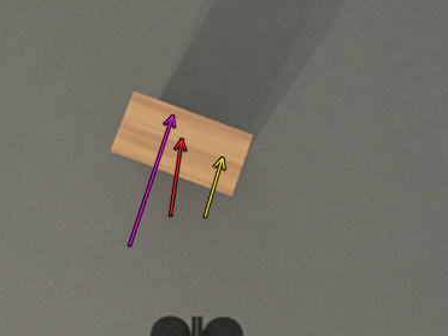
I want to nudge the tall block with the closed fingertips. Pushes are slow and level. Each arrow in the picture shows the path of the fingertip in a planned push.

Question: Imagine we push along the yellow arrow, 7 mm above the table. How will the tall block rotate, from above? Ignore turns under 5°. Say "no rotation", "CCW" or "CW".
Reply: CCW
